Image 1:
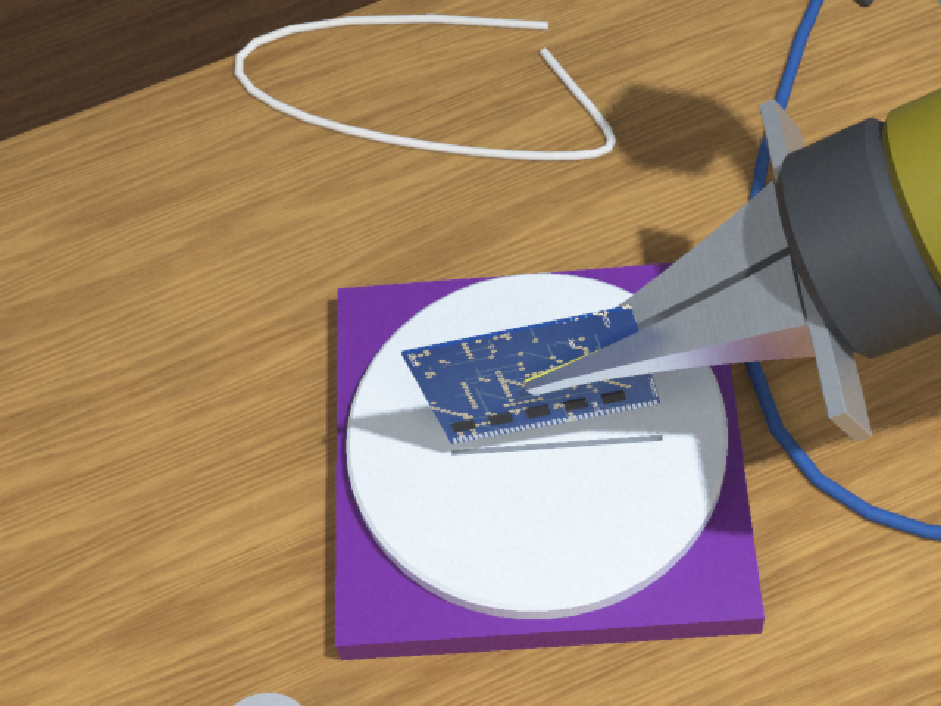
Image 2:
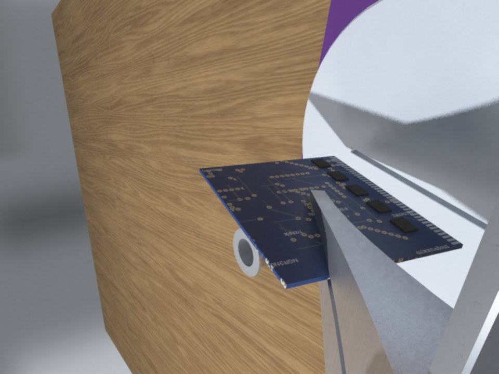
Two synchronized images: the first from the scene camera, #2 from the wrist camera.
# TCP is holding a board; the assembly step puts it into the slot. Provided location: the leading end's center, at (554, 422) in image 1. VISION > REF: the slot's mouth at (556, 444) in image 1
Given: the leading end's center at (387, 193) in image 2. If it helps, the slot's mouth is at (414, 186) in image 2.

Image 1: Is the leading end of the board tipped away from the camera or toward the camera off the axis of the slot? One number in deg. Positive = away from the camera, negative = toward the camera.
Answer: 0
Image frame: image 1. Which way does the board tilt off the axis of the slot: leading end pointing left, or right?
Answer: Right
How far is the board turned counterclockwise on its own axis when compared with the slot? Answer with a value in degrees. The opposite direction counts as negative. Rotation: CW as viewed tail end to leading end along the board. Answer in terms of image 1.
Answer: 3
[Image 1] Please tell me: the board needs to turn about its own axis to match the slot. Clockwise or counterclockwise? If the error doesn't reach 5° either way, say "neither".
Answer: neither
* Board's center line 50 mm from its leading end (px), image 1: (526, 357)
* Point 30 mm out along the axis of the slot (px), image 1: (553, 406)
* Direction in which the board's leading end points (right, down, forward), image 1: [0.24, 0.48, 0.84]
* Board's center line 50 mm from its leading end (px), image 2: (281, 209)
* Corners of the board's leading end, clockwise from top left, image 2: (336, 157), (459, 241), (458, 245), (336, 160)
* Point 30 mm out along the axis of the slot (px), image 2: (366, 199)
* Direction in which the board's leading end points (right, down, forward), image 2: [0.91, -0.11, 0.40]
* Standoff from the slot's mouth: 17.8 mm
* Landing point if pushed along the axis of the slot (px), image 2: (414, 186)
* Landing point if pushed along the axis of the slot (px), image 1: (556, 444)
